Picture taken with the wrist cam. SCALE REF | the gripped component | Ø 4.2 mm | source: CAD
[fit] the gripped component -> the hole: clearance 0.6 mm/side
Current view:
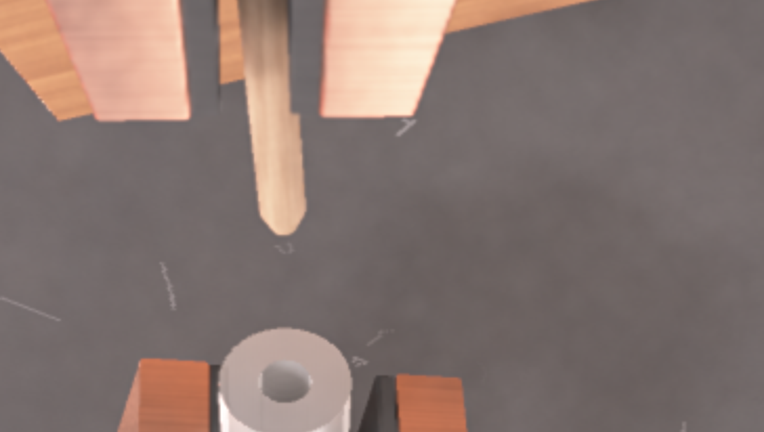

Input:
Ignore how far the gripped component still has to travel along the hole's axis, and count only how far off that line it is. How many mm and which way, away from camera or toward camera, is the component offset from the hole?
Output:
1.9 mm away from the camera.

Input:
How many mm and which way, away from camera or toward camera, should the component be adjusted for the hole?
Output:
1.9 mm toward the camera.

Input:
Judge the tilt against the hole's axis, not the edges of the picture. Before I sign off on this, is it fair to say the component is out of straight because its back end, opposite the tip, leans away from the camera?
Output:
No

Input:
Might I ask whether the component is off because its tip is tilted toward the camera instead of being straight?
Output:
No

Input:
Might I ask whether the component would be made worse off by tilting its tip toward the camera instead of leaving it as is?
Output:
No

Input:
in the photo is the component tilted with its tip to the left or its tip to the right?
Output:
right
